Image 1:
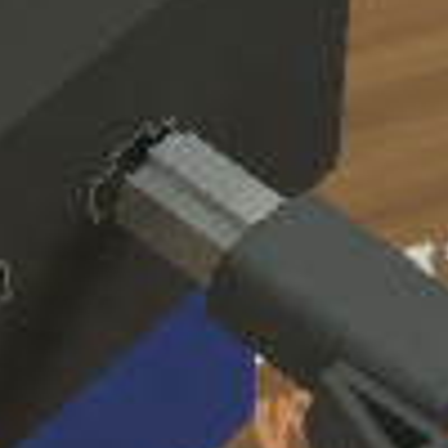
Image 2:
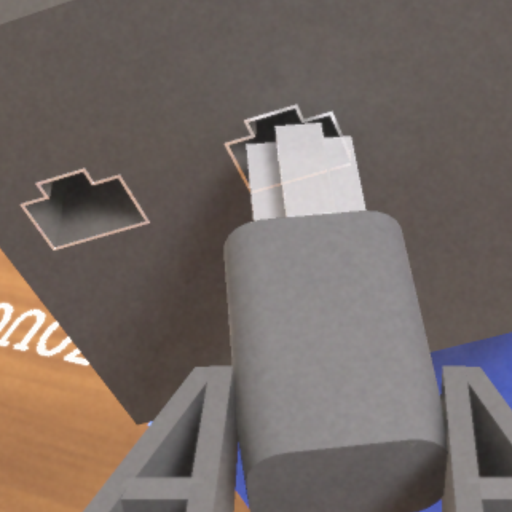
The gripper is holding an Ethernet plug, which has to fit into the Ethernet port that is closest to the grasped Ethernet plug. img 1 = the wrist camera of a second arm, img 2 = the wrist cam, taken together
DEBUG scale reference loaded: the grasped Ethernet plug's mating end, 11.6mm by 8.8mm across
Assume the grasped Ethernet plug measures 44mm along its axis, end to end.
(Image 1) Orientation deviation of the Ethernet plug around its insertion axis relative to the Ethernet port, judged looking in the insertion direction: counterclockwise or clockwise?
clockwise

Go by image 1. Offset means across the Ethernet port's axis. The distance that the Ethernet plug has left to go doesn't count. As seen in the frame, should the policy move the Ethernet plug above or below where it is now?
Below

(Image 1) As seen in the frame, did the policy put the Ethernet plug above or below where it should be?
Above

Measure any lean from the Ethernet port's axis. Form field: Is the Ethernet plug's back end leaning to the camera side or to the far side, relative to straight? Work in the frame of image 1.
The back end leans 4° to the far side.

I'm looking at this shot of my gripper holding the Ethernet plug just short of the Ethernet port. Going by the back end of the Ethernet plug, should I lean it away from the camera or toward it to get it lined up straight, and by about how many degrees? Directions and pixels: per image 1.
Toward the camera, 4°

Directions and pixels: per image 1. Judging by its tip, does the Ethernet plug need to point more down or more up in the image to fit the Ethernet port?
up

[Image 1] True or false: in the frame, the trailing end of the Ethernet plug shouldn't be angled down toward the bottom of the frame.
False

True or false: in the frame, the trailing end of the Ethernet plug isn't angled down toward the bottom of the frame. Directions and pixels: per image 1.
True
